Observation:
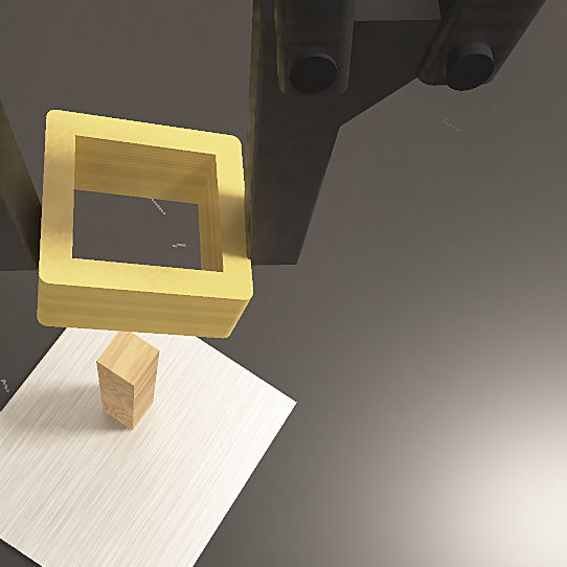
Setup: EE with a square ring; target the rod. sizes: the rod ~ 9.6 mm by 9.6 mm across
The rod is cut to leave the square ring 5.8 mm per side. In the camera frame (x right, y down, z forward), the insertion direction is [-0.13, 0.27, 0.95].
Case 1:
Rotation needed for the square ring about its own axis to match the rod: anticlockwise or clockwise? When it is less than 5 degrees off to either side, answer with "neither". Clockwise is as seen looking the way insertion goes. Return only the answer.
Clockwise
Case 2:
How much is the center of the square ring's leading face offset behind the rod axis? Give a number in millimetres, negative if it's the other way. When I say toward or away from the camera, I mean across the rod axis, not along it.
4.1
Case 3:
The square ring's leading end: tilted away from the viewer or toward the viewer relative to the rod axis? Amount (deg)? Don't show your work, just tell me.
Toward, 7 degrees
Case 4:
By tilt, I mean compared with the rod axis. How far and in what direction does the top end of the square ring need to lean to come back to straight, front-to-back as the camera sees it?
7° toward the camera
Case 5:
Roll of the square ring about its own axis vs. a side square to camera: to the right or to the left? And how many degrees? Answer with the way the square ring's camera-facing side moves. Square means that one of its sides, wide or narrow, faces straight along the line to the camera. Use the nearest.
Right, 13 degrees
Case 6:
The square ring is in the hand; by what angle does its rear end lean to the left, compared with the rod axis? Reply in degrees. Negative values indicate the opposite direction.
-8
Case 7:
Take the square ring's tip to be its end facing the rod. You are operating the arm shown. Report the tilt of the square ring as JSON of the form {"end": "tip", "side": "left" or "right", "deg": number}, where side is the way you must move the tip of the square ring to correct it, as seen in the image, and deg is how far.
{"end": "tip", "side": "right", "deg": 8}
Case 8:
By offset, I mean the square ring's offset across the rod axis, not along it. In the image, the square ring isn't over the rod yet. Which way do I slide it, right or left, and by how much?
Left, 1.3 mm
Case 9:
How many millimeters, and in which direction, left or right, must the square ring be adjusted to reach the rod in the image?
1.3 mm, left
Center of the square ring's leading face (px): [136, 250]
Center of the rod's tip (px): [128, 355]
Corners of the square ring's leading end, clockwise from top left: [44, 164], [220, 186], [231, 339], [36, 326]
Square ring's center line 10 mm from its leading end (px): [146, 212]
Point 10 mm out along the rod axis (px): [128, 339]
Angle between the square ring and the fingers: 15 degrees
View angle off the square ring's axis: 35 degrees
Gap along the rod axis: 40.2 mm
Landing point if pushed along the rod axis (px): [134, 337]
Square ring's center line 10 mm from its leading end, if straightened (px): [137, 219]
